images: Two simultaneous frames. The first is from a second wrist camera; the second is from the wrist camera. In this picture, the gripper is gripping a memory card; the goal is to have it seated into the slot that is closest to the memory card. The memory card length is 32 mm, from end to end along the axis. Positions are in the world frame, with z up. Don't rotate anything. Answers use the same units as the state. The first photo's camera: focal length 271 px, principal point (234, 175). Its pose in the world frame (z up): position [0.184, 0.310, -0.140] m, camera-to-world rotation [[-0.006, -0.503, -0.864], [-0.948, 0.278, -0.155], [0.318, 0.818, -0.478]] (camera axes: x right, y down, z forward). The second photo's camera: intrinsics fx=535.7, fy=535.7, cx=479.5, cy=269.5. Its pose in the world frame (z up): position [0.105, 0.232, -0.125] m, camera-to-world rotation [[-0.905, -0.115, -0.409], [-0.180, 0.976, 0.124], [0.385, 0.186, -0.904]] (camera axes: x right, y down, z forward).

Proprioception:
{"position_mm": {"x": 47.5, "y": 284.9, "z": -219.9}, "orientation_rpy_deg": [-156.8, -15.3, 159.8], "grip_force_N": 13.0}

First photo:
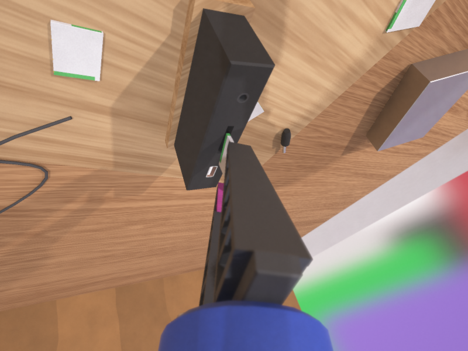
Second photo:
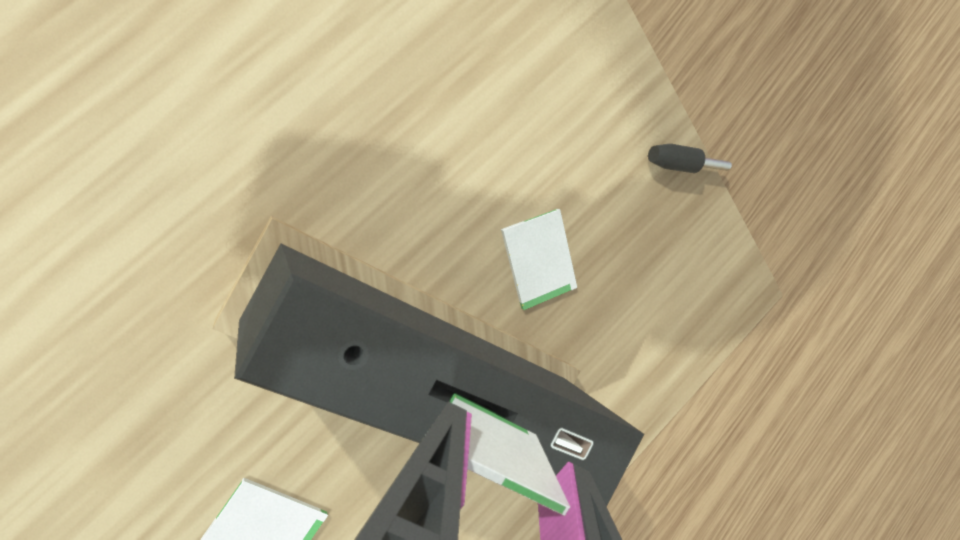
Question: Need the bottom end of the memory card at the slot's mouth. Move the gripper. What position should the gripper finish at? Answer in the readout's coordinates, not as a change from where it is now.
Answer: {"x": 51.7, "y": 282.9, "z": -223.3}
